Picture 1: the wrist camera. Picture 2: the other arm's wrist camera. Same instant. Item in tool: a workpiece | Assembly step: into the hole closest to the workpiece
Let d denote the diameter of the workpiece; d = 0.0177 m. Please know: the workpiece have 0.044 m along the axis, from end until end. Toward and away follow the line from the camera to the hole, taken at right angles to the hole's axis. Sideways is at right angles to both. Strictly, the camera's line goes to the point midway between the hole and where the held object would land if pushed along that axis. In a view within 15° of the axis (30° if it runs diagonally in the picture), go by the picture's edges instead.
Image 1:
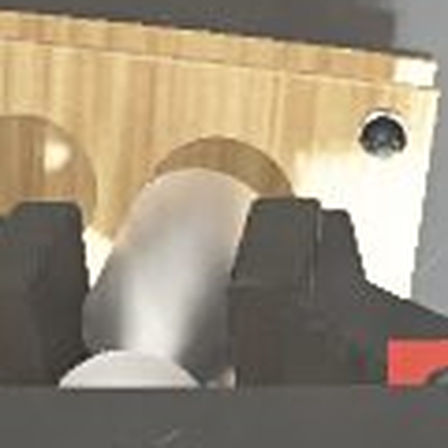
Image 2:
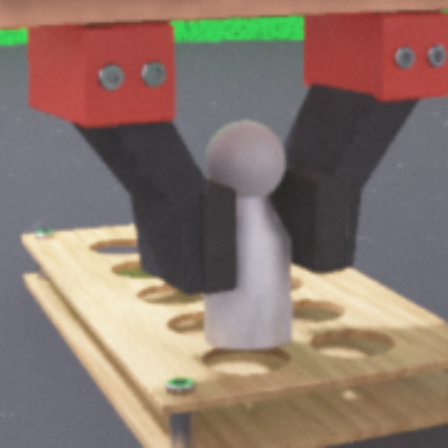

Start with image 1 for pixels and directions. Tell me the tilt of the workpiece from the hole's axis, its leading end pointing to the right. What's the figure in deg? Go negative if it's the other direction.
0
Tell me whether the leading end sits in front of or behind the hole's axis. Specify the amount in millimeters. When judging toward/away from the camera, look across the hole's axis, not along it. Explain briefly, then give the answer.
Image 1: leading end at (203, 235), hole at (220, 209)
Image 2: leading end at (248, 341), hole at (246, 358)
Let g be the gap along the axis, d the offset away from image 1's camera, and s the offset to the right in image 1
s ≈ -0.8 mm
In image 1 it looks 3.4 mm out along the axis: 0.4 g + 0.92 d + 0.01 s = 3.4
In image 2 it looks 3.4 mm out along the axis: 0.94 g + 0.34 d - 0.04 s = 3.4
Solving: g = 2.7 mm, d = 2.5 mm
Answer: Behind, 2.5 mm
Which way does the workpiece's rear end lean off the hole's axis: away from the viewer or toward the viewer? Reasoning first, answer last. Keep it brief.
Leading end at (203, 235)
20 mm back along its center line: (166, 334)
If it were straight, that would be at (174, 315)
The difference has a component of 21.3 px away from the viewer
At about 8.66 px/mm, that's 21.3 / 8.66 = 2.5 mm
Its rear end leans asin(2.5 / 20) = 7° that way, so its leading end points toward the viewer
Answer: Away
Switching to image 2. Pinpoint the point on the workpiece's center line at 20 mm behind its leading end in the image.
(246, 243)
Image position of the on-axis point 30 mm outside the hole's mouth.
(244, 212)
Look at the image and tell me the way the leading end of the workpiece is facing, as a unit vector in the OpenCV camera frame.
[0.01, 1.00, 0.03]
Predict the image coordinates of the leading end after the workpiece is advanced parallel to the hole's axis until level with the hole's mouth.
(248, 353)
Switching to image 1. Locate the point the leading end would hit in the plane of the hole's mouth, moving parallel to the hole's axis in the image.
(206, 226)
